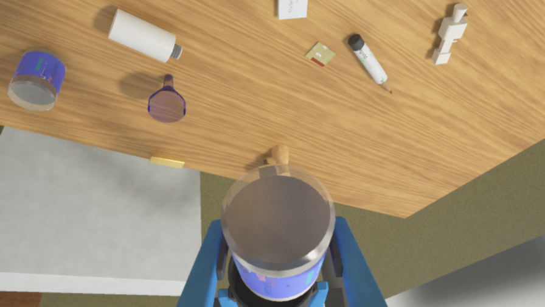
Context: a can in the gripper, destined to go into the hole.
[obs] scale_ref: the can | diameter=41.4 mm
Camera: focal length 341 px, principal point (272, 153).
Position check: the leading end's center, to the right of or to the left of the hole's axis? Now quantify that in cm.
0.4 cm right
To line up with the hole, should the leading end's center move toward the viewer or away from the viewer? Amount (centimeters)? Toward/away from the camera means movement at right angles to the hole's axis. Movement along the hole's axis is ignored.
0.0 cm
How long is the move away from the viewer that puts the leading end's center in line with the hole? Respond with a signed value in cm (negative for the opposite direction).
0.0
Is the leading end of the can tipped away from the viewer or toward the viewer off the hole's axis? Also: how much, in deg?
3.5 deg away
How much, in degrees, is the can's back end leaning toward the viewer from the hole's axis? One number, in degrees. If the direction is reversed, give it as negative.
3.5
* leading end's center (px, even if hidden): (279, 257)
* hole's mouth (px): (271, 268)
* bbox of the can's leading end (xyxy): [241, 221, 316, 297]
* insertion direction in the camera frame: [0.02, 0.60, 0.80]
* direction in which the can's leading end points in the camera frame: [0.02, 0.55, 0.84]
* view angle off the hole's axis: 18.1 deg
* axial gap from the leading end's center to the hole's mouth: 1.7 cm
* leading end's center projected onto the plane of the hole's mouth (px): (279, 268)
